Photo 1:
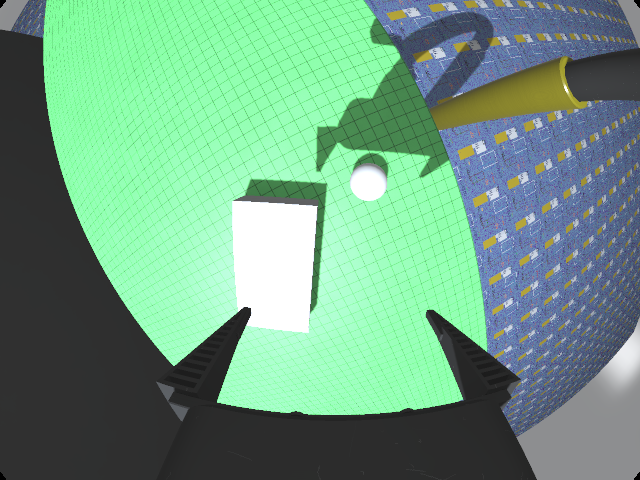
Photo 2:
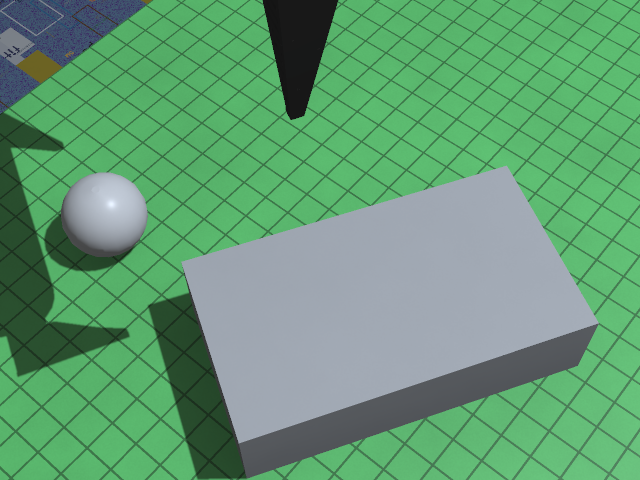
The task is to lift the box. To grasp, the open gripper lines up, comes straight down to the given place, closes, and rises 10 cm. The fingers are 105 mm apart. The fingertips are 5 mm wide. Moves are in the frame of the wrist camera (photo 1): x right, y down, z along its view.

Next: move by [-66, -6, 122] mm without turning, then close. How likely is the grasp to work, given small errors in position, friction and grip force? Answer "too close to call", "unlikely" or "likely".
too close to call

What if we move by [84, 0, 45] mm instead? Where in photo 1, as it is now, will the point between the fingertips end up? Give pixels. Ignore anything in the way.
[437, 292]

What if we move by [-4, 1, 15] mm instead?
[332, 309]

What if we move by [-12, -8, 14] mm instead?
[319, 296]

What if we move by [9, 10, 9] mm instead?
[353, 325]

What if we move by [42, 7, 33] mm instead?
[393, 308]

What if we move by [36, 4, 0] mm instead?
[399, 319]

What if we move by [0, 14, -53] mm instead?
[350, 385]

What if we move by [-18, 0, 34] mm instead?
[311, 300]
